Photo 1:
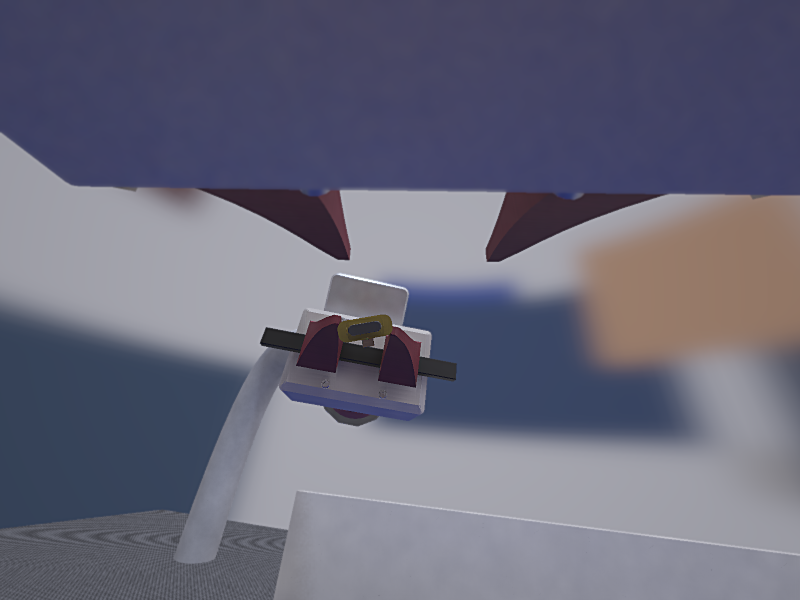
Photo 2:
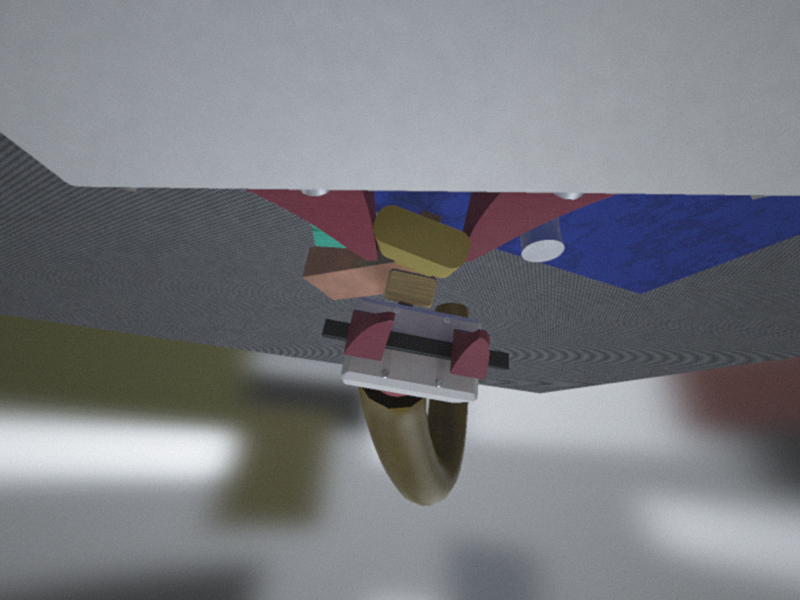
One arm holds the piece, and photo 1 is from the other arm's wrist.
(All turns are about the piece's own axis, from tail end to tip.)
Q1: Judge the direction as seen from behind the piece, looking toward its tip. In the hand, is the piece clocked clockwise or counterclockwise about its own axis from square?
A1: Clockwise
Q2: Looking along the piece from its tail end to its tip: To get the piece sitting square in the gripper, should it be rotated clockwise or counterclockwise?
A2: Counterclockwise
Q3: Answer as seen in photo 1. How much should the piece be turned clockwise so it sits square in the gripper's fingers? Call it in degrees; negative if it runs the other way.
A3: 21
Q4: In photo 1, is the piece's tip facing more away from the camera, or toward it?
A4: Toward
